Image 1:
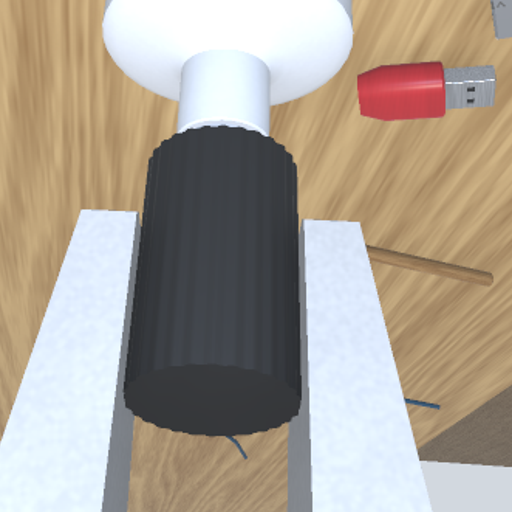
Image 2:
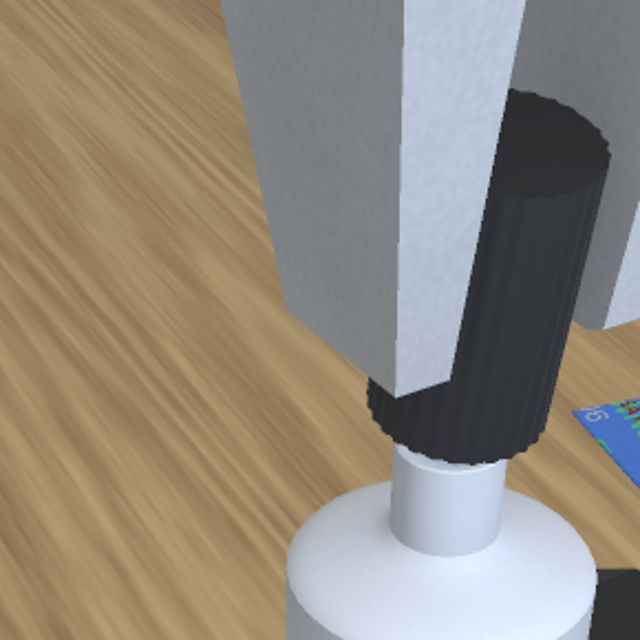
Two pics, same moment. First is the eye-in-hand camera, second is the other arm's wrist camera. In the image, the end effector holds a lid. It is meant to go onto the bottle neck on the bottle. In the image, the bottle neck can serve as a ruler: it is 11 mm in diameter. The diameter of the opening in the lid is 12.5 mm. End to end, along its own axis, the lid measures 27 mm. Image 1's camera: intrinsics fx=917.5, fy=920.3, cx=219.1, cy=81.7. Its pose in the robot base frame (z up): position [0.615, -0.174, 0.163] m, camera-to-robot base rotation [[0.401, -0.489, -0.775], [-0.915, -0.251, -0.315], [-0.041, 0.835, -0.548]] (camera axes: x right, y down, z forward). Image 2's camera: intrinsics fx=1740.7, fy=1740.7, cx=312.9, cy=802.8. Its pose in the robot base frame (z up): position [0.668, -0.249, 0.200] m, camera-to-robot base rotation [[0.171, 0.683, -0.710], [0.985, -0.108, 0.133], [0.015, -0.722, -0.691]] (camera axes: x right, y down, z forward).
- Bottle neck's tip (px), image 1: (222, 142)
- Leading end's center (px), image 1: (222, 172)
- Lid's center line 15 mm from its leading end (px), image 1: (217, 290)
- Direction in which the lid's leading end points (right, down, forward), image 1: [0.04, -0.75, 0.66]
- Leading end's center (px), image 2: (456, 405)
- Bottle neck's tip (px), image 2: (451, 440)
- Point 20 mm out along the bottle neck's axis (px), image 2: (467, 242)
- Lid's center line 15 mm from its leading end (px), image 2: (483, 266)
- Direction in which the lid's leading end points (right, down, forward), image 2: [-0.09, 0.63, 0.77]
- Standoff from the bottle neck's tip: 4.1 mm
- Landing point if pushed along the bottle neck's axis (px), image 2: (453, 443)
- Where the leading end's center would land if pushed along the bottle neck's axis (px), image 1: (223, 140)
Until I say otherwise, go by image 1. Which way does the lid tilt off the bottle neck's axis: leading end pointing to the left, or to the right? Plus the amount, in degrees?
0°
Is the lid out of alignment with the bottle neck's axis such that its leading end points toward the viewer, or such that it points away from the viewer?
Away
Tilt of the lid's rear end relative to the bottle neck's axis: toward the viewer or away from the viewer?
Toward
